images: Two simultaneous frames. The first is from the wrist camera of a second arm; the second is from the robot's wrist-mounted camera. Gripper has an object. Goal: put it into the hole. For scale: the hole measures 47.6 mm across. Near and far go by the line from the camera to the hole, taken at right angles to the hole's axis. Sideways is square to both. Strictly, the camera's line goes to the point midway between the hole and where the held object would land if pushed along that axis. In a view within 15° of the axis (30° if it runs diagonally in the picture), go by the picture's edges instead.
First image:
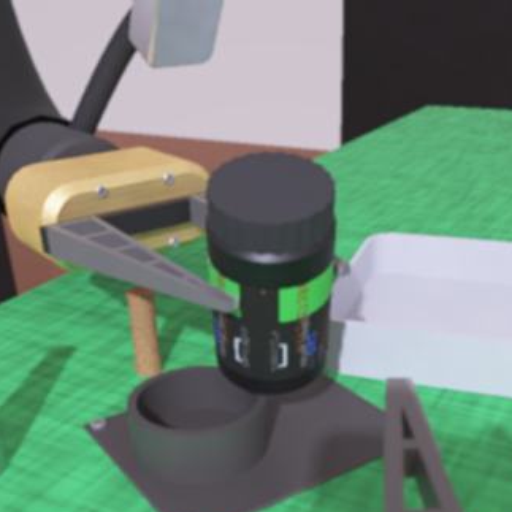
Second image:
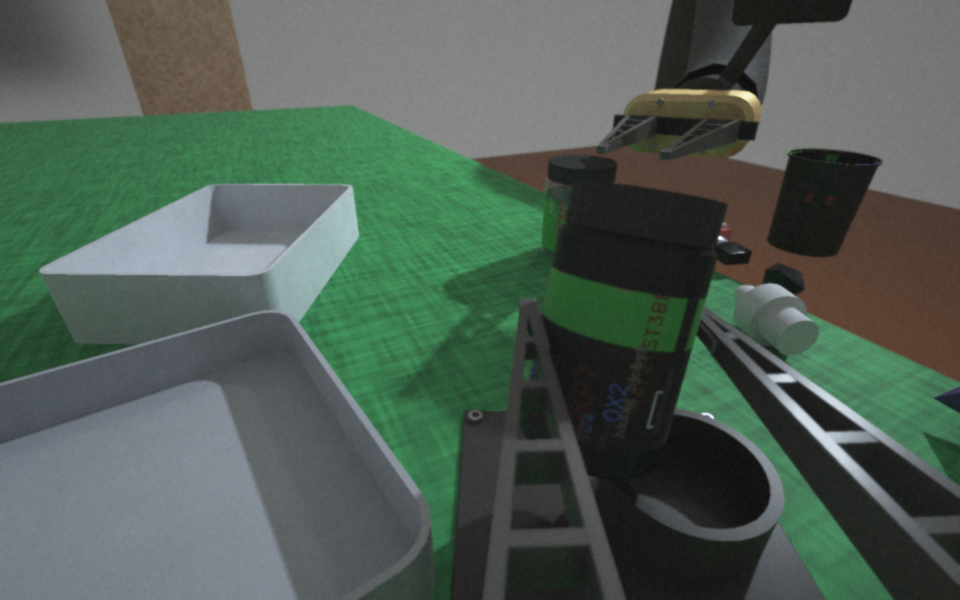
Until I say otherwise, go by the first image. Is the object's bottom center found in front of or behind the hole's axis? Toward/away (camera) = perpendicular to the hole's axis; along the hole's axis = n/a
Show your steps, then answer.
The first image: bottom at (271, 356), hole at (197, 397)
The second image: bottom at (586, 441), hole at (689, 463)
Let g be the gap along the axis, d the offset away from the first image's camera, and s the offset to the right in the first image
s ≈ 30.5 mm
In the first image it looks 14.1 mm out along the axis: 0.87 g + 0.49 d - 0.03 s = 14.1
In the second image it looks -5.7 mm out along the axis: 0.73 g - 0.69 d - 0.02 s = -5.7
Solving: g = 8.2 mm, d = 16.1 mm
So: behind
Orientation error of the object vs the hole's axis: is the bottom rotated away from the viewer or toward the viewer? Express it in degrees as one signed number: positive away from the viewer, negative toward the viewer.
19
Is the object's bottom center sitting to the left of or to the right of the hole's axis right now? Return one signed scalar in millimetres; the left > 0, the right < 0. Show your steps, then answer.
Bottom at (271, 356), hole at (197, 397)
Gap along the axis ≈ 8.2 mm
Pushed straight in, it lands at (272, 374)
Its miss has a component of 75.9 px to the right
Scale that way ≈ 2.49 px/mm
Offset = 75.9 / 2.49 = 30.5 mm
So: -30.5
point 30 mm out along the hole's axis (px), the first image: (191, 327)
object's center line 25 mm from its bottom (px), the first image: (271, 310)
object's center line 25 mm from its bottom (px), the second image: (603, 370)
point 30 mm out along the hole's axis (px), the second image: (710, 393)
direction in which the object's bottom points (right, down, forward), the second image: [-0.17, 0.96, 0.22]
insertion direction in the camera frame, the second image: [0.00, 0.88, 0.48]
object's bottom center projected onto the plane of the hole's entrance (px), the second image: (584, 458)
